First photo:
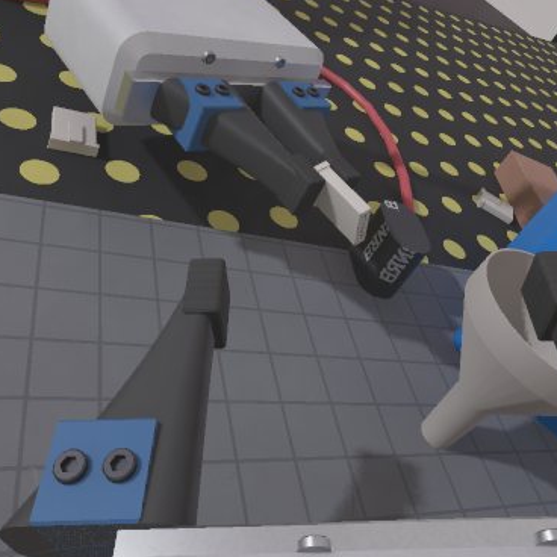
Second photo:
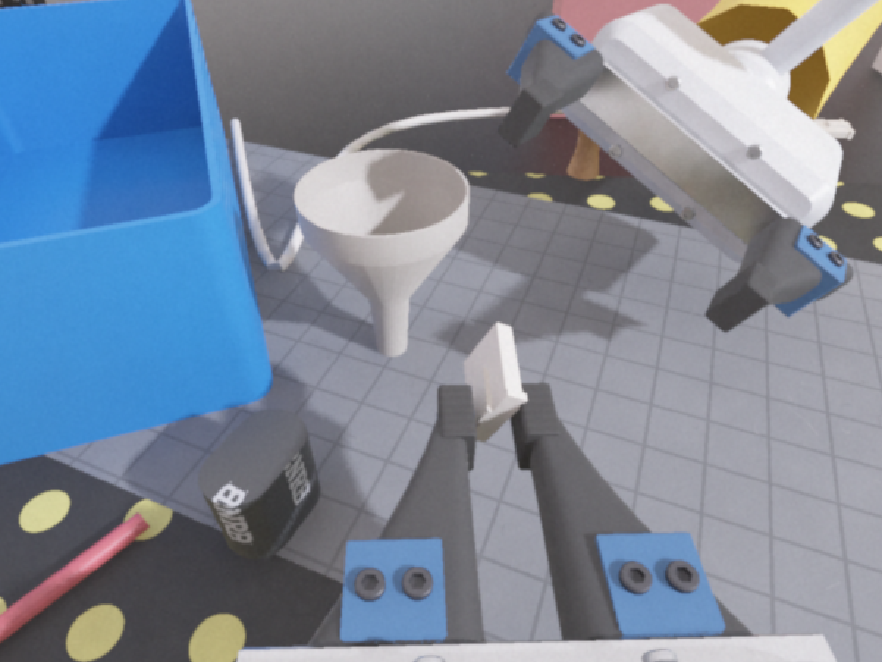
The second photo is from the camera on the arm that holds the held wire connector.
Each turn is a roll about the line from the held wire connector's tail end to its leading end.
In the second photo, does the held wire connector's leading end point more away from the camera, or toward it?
away
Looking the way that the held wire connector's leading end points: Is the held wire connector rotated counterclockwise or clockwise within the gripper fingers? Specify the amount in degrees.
clockwise, 26°
